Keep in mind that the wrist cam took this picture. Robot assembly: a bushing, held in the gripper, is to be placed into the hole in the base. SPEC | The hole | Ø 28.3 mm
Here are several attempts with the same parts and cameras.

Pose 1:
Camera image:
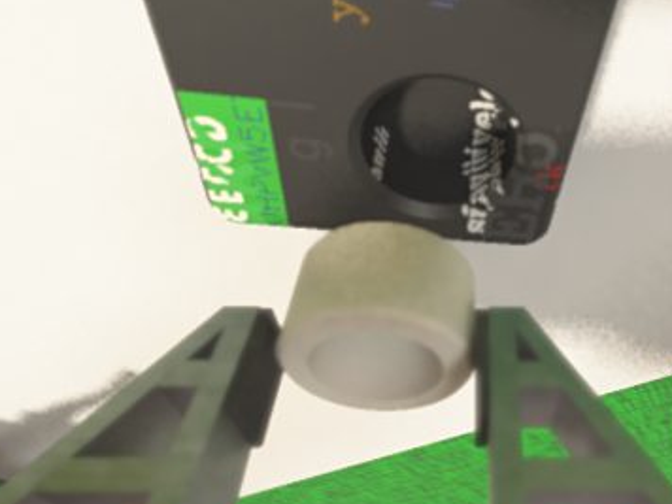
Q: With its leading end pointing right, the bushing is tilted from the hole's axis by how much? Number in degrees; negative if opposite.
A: 0.0
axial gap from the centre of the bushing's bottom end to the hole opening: 26.0 mm

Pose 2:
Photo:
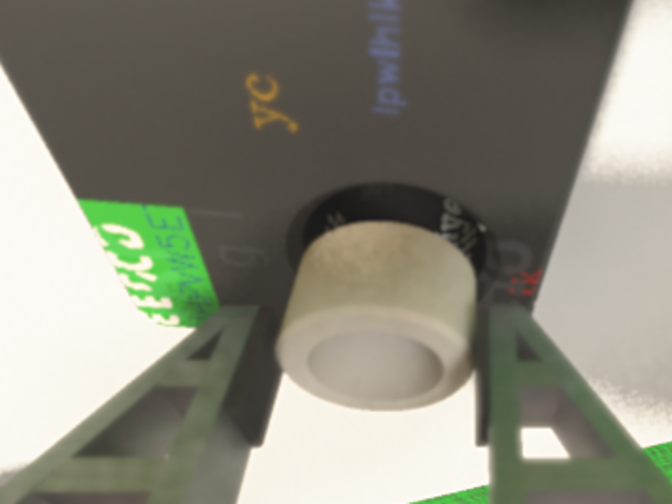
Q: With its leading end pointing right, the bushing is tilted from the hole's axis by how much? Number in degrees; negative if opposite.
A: -0.1
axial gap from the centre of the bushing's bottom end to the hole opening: 3.6 mm
